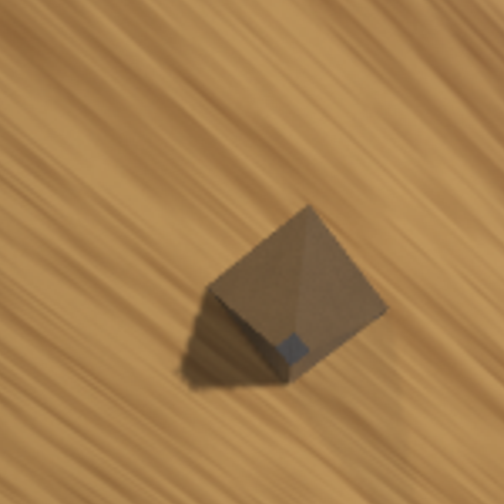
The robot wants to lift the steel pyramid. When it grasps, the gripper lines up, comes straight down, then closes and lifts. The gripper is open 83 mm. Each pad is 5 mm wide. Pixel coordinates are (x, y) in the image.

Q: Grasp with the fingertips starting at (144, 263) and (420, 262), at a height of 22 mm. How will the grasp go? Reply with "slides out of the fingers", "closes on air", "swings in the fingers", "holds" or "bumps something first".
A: slides out of the fingers
